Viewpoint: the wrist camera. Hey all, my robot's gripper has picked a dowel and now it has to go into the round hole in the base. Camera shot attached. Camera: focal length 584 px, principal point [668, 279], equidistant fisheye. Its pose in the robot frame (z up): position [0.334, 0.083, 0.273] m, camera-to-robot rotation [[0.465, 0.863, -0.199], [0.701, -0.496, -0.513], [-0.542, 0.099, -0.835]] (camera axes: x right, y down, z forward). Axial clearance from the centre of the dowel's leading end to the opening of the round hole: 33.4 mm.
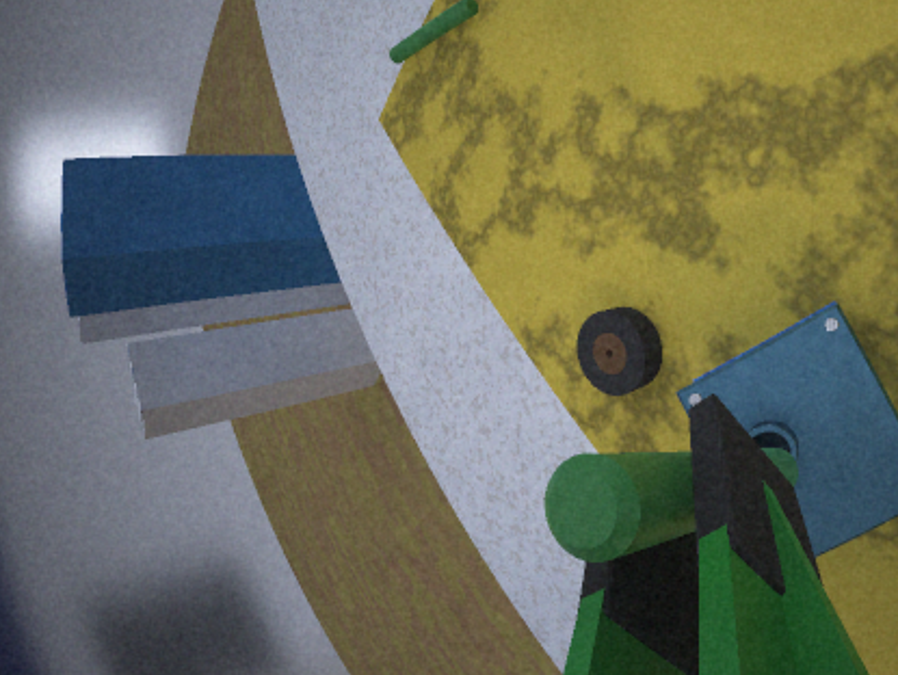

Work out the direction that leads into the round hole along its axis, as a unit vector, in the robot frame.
[0.00, -0.37, -0.93]
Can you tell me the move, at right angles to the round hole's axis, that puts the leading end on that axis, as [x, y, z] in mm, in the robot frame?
[-0.5, -4.2, 1.7]
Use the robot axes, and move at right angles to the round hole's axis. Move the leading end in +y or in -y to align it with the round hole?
-y
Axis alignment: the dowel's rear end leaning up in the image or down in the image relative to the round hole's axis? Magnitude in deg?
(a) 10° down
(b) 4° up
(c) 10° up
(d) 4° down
c
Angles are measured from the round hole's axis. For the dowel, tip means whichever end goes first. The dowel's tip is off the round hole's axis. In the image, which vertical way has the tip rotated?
Down
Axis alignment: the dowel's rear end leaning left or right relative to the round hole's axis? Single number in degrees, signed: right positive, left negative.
-10
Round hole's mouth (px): [768, 453]
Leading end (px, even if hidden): [774, 472]
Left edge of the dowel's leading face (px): [757, 471]
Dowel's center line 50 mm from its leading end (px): [708, 486]
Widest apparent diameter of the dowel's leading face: 36 px
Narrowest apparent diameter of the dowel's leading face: 35 px
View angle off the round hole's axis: 12°
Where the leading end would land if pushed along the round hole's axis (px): [781, 448]
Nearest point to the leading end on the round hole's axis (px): [758, 478]
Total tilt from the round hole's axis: 14°
